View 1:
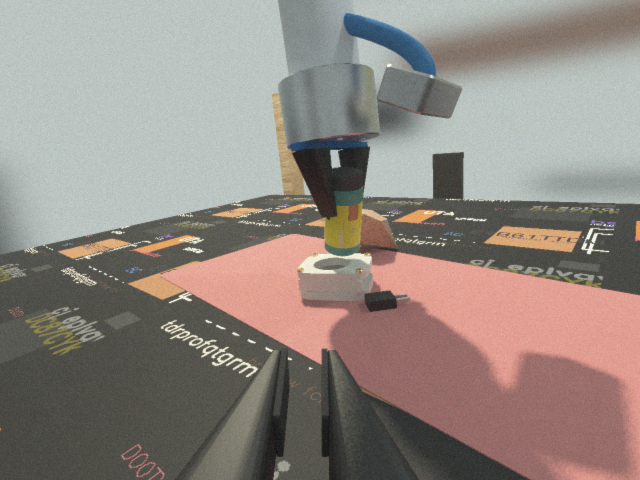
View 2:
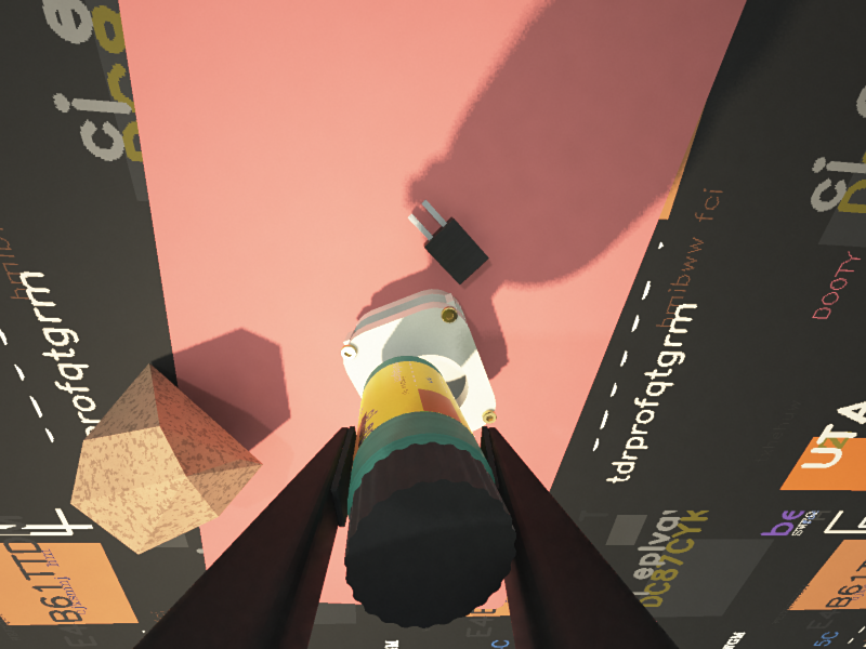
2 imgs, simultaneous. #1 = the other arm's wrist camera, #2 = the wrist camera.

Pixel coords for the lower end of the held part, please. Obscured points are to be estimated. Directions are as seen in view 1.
[342, 248]

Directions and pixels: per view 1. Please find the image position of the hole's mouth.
[331, 263]

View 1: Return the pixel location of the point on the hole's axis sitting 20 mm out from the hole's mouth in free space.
[329, 243]

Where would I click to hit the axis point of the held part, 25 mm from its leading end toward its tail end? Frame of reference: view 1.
[342, 224]

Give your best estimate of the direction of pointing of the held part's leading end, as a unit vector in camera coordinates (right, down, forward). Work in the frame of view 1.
[0.00, 0.89, 0.45]

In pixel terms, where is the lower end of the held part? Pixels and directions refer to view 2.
[405, 394]

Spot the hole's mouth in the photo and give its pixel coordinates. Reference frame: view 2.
[429, 389]

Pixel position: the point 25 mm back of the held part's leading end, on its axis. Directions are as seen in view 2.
[410, 424]

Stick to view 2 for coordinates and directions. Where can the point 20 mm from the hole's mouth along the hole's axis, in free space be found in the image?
[431, 418]

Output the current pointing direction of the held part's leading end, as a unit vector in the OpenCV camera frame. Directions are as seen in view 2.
[-0.15, -0.19, 0.97]

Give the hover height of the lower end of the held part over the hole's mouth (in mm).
12.2

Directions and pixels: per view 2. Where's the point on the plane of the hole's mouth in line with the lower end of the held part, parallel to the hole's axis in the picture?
[406, 377]

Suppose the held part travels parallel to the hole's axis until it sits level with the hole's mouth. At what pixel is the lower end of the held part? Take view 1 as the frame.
[343, 260]

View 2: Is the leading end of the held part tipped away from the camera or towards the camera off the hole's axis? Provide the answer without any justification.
away

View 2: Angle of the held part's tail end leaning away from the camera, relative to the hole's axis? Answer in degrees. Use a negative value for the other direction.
-11.4

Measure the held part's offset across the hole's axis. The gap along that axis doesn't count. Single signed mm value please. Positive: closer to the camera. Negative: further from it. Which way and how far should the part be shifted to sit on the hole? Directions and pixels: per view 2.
-6.1

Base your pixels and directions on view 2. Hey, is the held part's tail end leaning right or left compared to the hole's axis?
right

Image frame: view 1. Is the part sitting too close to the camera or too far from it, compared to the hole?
Too far
